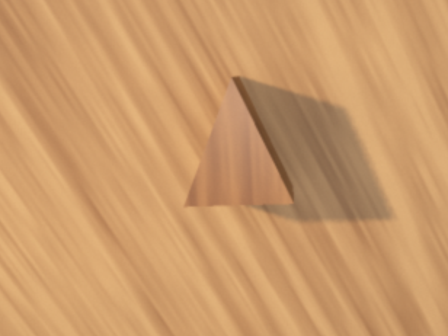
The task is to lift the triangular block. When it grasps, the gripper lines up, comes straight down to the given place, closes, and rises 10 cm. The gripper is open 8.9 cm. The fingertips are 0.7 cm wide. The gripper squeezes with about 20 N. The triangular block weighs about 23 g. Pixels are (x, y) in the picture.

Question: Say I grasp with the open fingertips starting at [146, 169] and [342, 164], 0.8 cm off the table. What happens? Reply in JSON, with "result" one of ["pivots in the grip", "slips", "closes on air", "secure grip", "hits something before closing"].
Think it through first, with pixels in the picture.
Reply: Way in: clear.
The fingers overlap it by 2.3 cm from their tips.
Width at the pads: 3.9 cm
Once gripped, the pads press on it about 25° from head-on.
Weight: about 23 g
Center of mass: [240, 157], 0.6 cm horizontally from the middle of where it's gripped
The pads can hold that.
Answer: {"result": "secure grip"}
